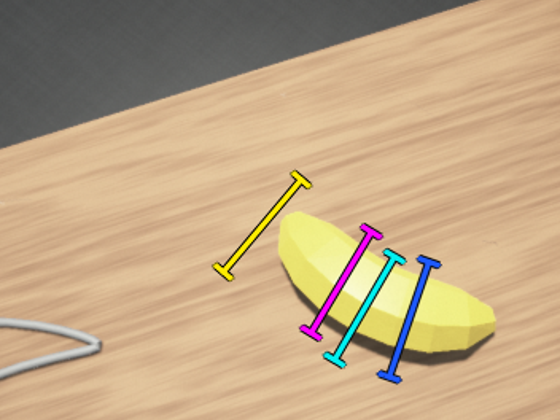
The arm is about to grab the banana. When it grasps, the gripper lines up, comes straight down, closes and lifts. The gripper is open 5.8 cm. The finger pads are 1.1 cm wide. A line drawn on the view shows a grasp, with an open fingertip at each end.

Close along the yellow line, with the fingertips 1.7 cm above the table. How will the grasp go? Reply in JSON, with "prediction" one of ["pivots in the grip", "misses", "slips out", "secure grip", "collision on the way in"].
{"prediction": "misses"}
